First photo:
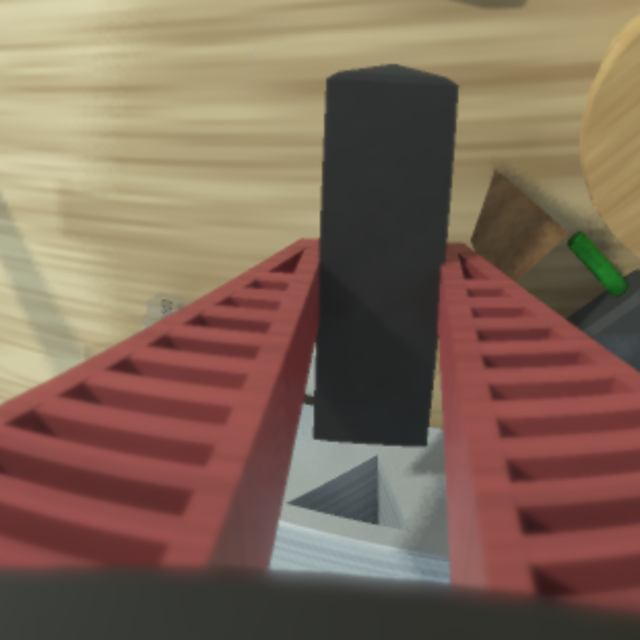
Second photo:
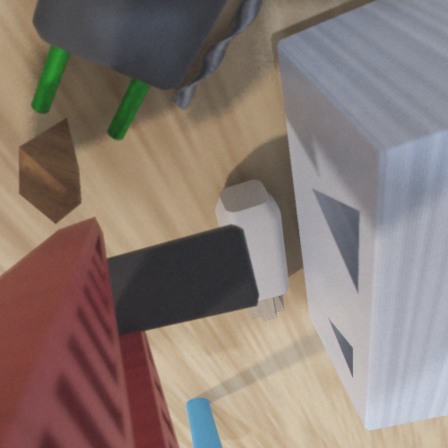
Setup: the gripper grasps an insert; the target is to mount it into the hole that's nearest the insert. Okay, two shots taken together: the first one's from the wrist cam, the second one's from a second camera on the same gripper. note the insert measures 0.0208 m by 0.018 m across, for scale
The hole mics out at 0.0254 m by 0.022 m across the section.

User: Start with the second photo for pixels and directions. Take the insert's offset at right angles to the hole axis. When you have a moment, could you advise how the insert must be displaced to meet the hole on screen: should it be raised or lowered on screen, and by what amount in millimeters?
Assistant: Lowered, 2 mm
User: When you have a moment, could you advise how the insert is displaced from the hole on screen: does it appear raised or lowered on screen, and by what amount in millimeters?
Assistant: Raised, 2 mm
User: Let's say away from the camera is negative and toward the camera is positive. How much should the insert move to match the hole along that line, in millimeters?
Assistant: -1 mm
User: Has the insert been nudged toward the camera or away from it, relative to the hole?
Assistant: Toward it
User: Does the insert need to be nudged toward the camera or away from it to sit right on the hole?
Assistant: Away from it
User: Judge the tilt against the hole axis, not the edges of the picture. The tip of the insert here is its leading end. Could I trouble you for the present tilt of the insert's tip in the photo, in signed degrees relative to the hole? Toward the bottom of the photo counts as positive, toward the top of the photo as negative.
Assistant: +3°
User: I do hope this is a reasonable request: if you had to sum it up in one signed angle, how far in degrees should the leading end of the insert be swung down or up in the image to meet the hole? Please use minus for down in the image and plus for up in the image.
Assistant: +3°
